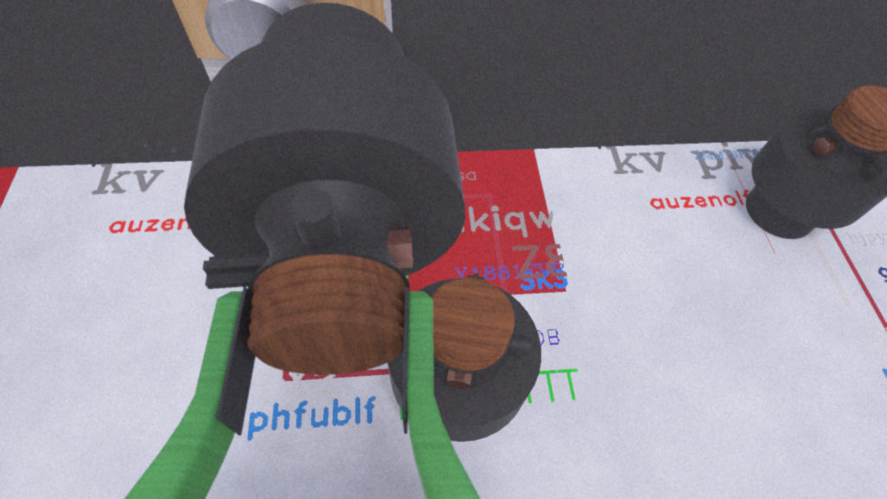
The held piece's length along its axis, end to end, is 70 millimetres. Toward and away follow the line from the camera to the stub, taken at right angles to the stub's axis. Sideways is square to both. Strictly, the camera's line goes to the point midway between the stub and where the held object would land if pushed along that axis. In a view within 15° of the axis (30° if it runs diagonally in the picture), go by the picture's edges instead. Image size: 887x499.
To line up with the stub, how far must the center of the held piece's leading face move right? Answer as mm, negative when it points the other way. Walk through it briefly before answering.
Leading end at (334, 67), stub at (255, 37)
Gap along the axis ≈ 3.2 mm
Pushed straight on, it lands at (335, 58)
Its miss has a component of 83.2 px right
Scale that way ≈ 4.56 px/mm
Offset = 83.2 / 4.56 = 18.2 mm
Answer: -18.2

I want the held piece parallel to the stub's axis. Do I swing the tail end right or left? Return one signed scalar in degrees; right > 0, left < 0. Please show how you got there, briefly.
Leading end at (334, 67)
50 mm back along its center line: (332, 247)
If it were straight, that would be at (309, 248)
The difference has a component of 21.5 px right
At about 5.49 px/mm, that's 21.5 / 5.49 = 3.9 mm
Its tail end leans asin(3.9 / 50) = 4° that way, so its leading end points left
Answer: -4

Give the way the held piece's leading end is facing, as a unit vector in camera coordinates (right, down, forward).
[-0.10, -0.85, 0.52]
